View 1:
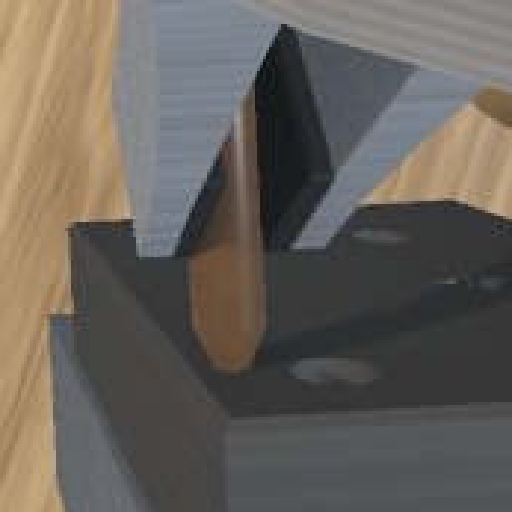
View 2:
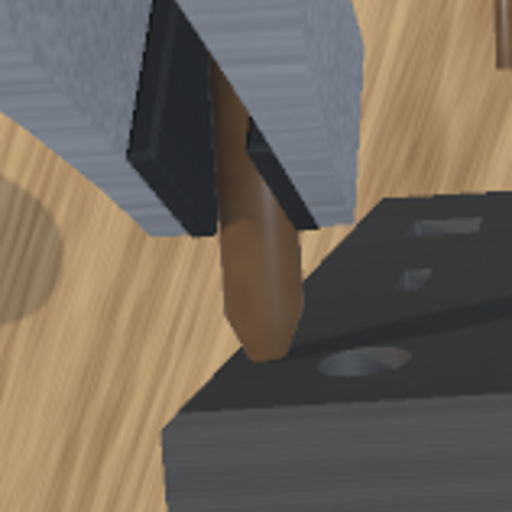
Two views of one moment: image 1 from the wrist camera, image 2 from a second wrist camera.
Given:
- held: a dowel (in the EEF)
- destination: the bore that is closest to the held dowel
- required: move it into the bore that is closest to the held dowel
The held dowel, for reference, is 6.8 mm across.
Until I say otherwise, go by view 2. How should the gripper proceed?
Swing the dowel's tail end 2 degrees towards the camera, pivoting on its tip. Shift the dowel 8.0 mm right and 4.6 mm towards the camera. Then guide it straight in.
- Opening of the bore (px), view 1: (334, 371)
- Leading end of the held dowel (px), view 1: (231, 366)
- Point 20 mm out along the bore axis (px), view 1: (326, 159)
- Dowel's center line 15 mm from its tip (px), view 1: (223, 210)
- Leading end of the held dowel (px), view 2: (267, 355)
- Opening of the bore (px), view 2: (364, 361)
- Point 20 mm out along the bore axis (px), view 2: (347, 129)
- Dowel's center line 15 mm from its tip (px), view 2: (256, 185)
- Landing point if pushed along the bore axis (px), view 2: (268, 358)
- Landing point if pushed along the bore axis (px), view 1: (231, 368)
